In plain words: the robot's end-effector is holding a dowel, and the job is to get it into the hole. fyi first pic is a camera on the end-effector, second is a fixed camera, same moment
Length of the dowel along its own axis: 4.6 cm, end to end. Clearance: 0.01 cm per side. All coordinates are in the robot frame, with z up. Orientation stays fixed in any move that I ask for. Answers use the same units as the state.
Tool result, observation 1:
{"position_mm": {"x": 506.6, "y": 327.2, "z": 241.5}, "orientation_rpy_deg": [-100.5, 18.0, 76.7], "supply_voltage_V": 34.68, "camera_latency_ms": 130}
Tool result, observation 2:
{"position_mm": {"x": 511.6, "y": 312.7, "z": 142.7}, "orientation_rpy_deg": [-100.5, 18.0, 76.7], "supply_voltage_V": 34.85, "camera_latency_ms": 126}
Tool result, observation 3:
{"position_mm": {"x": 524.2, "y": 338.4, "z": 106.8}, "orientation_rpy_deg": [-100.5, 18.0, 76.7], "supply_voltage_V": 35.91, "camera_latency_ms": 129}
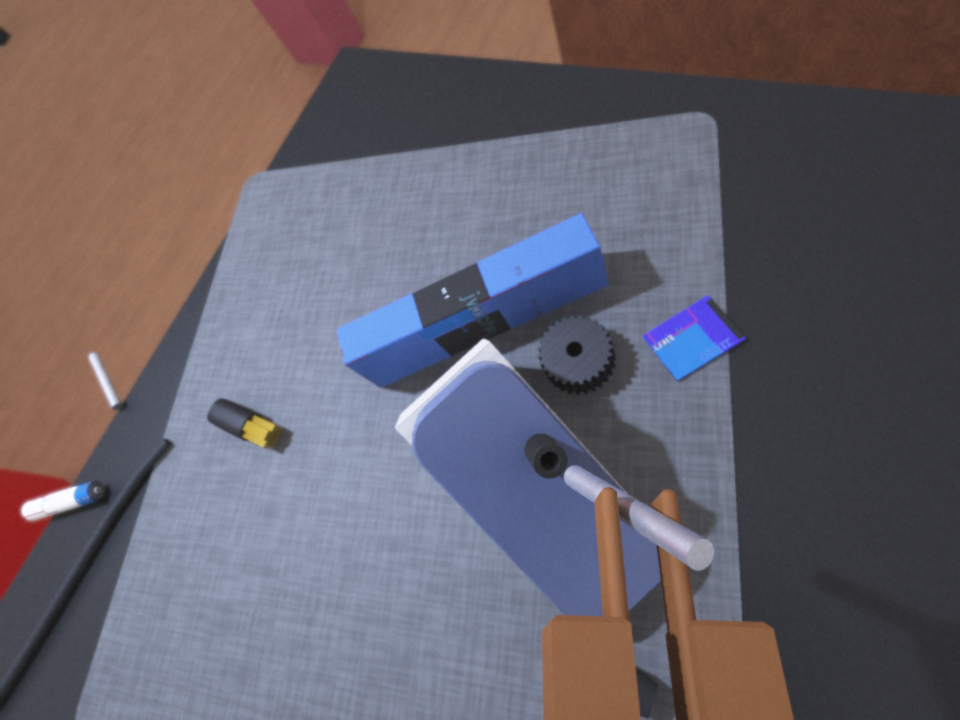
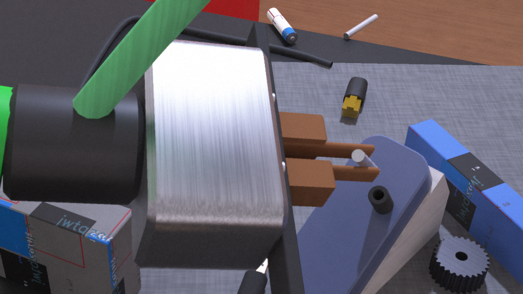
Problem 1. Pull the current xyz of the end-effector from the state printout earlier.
{"x": 524.2, "y": 338.4, "z": 106.8}
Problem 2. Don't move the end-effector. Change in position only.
{"x": 0.0, "y": 0.0, "z": 0.0}
